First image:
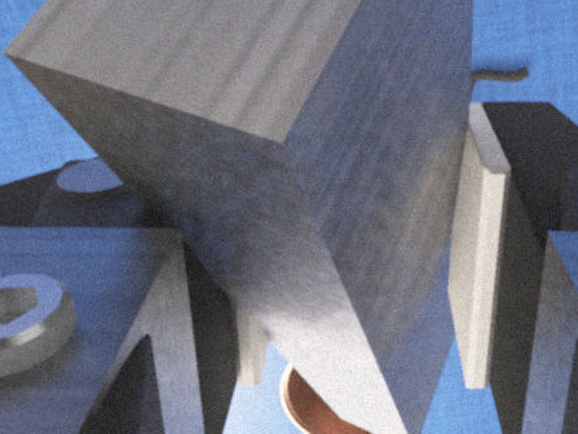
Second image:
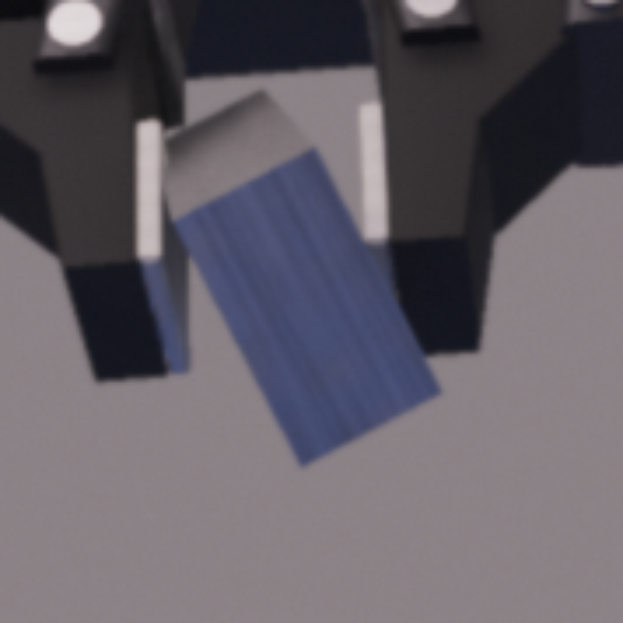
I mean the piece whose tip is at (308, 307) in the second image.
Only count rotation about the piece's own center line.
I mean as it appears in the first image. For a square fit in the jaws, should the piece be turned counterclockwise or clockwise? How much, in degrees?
counterclockwise, 23 degrees
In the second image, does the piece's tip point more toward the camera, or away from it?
toward
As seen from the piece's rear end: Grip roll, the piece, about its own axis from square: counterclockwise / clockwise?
clockwise
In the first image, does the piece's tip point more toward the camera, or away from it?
away
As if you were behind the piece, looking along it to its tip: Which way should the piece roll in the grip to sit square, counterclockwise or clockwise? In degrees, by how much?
counterclockwise, 23 degrees
